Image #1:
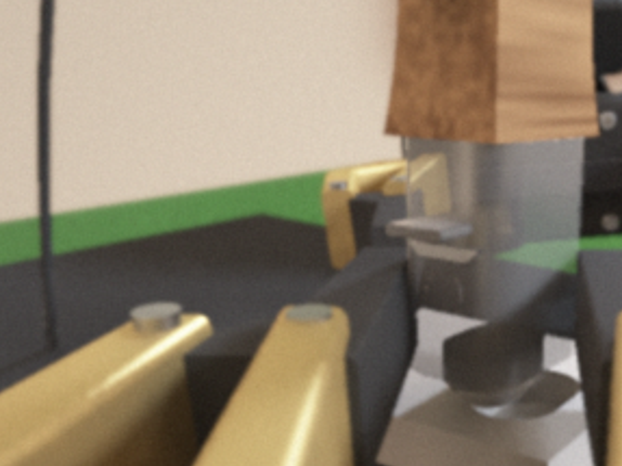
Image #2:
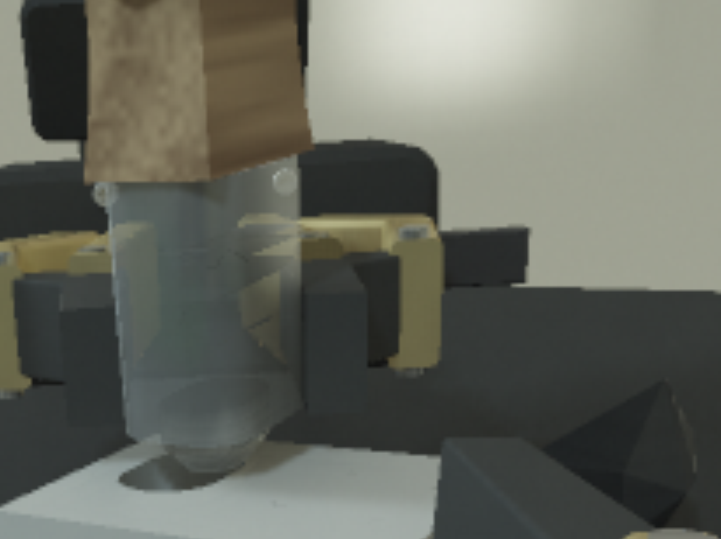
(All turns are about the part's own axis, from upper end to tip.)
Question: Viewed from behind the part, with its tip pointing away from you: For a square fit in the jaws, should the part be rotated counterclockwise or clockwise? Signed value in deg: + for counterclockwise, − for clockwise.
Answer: 31.0
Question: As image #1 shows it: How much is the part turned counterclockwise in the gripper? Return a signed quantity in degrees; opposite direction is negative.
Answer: -31.0
